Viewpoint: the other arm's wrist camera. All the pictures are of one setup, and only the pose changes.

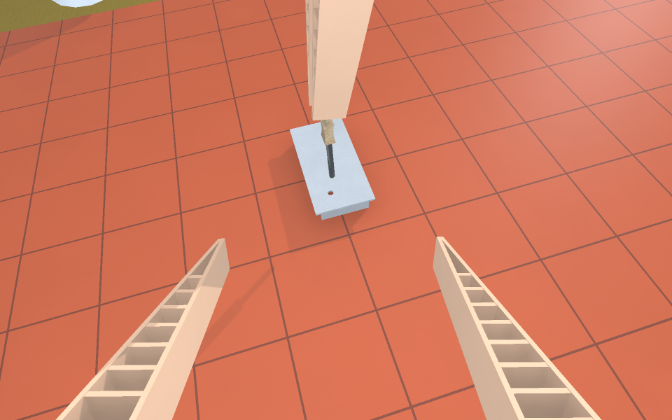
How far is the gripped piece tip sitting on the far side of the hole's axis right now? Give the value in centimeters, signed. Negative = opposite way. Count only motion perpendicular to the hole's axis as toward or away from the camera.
0.16

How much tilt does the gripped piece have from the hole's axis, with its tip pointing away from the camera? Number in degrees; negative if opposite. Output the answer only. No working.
0

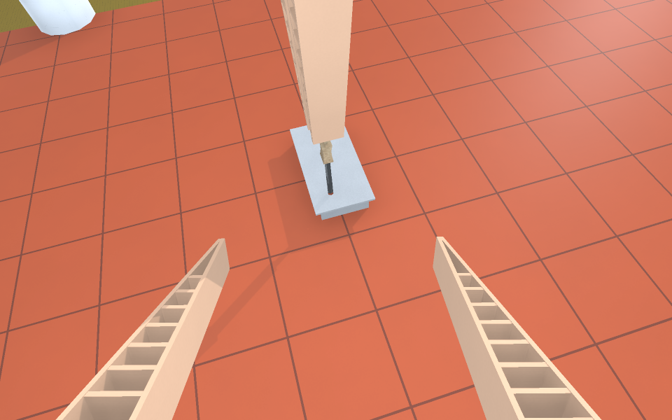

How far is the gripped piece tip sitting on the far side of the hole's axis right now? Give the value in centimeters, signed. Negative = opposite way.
0.00

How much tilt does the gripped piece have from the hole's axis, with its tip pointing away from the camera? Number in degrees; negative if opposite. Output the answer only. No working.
0

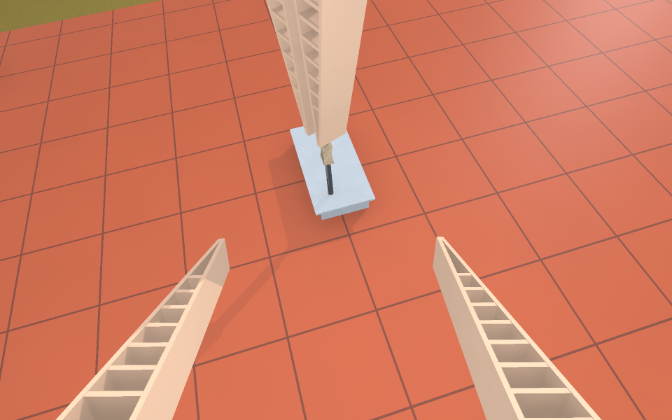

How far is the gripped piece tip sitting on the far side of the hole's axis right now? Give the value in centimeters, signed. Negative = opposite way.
0.00

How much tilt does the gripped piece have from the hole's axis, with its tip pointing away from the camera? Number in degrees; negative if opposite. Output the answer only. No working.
0

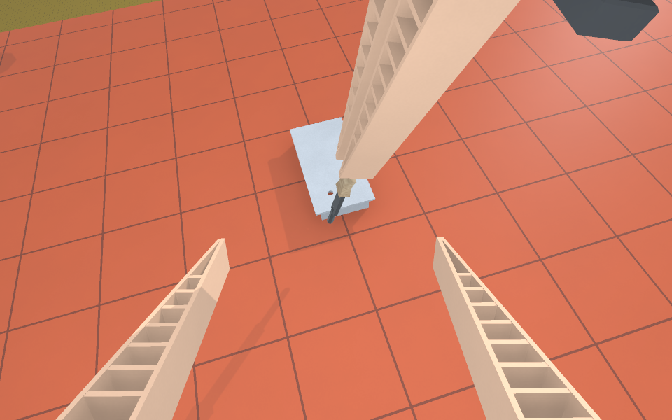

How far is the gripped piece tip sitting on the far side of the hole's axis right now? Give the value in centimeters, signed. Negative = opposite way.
-2.58

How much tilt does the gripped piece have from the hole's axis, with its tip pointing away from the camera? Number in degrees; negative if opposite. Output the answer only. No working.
3

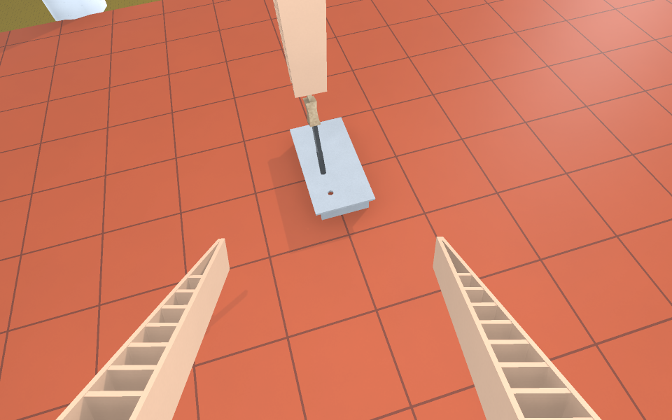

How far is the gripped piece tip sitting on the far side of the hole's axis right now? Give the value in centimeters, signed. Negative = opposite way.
-0.09

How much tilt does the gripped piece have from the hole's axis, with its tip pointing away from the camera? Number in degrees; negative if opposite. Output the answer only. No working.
-19

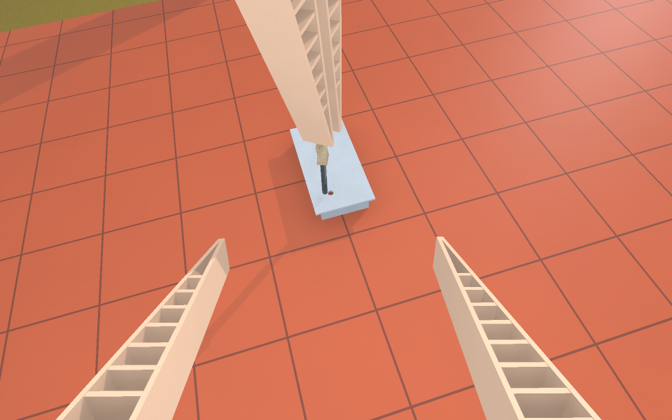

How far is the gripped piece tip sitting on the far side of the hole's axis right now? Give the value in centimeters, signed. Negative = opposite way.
-0.05

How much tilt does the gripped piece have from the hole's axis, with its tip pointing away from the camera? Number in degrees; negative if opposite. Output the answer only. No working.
1
